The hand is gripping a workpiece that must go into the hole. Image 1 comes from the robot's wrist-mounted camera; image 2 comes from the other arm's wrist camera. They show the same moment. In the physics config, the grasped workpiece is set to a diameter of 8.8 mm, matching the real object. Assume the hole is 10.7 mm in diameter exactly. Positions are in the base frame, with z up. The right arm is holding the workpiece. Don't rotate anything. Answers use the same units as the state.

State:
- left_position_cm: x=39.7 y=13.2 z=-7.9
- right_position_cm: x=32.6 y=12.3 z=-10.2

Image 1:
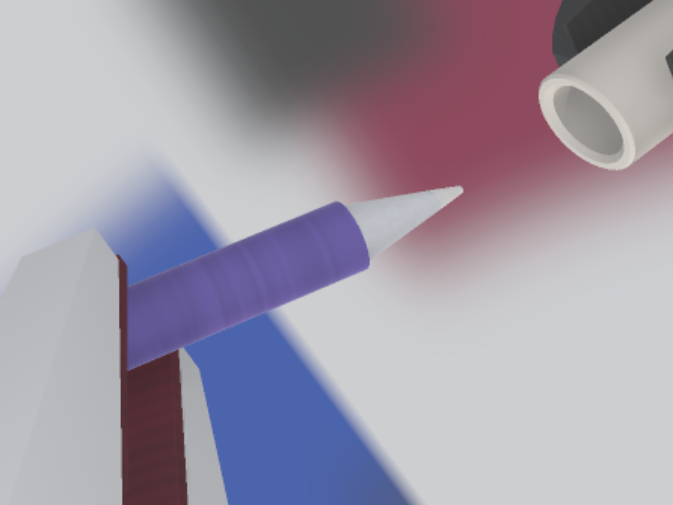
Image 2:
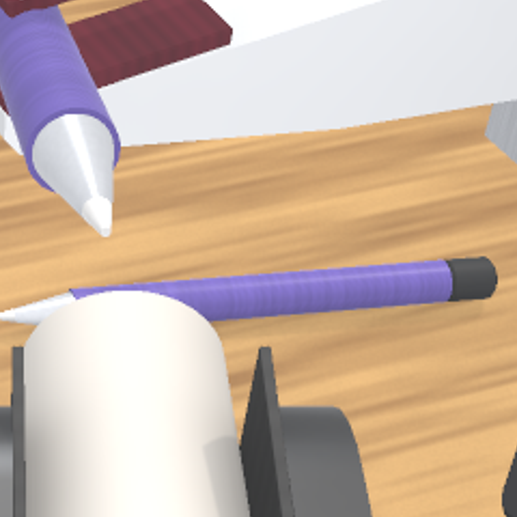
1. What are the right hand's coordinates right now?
x=32.6 y=12.3 z=-10.2

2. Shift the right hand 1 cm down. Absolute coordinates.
x=32.6 y=12.3 z=-11.2
